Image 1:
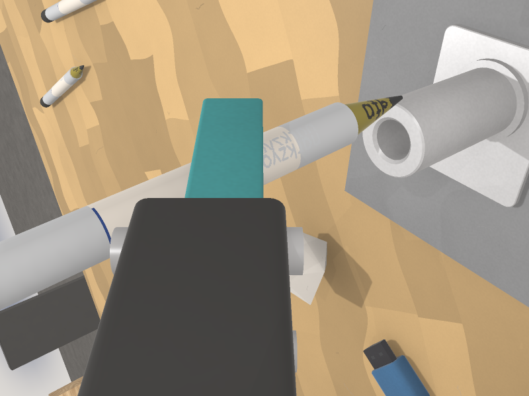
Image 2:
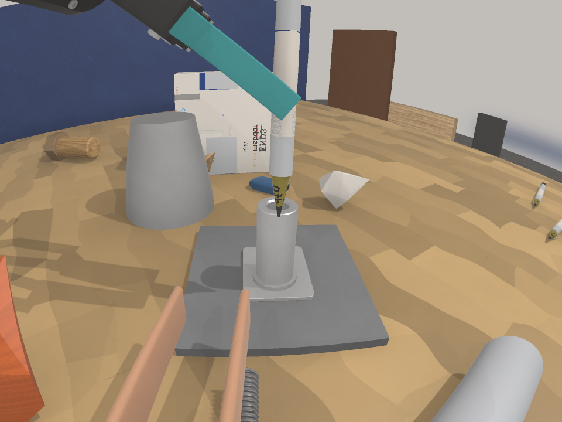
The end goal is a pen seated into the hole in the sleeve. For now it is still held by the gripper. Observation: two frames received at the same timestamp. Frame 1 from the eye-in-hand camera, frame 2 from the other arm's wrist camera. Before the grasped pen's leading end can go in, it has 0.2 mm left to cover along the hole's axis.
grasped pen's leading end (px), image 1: (401, 97)
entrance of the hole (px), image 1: (391, 140)
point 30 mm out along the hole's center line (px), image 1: (297, 180)
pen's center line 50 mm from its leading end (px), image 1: (220, 177)
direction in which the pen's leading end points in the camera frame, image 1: [0.78, -0.38, 0.49]
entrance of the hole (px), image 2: (277, 204)
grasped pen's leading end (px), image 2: (278, 216)
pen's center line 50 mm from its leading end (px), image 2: (284, 94)
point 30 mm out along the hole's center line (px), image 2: (280, 140)
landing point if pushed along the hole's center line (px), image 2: (278, 216)
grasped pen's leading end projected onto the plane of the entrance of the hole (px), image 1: (401, 97)
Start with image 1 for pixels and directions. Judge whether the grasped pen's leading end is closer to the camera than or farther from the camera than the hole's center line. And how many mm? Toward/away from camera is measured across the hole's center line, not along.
closer, 8 mm
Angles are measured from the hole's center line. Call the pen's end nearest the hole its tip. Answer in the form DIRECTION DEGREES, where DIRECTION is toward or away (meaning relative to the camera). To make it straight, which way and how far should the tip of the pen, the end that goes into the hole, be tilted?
away 3
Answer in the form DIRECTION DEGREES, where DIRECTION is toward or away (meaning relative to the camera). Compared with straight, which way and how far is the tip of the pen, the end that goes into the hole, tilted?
toward 3
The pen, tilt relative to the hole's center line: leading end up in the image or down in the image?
up
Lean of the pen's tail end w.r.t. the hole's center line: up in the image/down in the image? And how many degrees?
down, 3°
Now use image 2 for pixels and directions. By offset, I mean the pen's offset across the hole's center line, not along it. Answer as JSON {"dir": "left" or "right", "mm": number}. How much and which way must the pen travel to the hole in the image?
{"dir": "left", "mm": 1}
